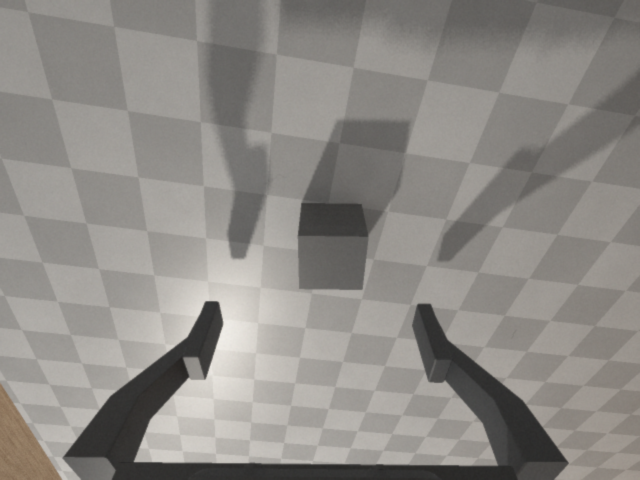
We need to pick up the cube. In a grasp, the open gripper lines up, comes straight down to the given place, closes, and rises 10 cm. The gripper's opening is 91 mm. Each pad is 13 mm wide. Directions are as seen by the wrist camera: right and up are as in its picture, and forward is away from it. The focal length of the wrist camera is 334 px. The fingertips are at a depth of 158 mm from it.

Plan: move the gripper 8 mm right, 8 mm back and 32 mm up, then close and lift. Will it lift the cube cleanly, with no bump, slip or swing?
Yes

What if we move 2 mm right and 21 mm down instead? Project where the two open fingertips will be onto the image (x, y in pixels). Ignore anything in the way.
(225, 357) and (417, 359)
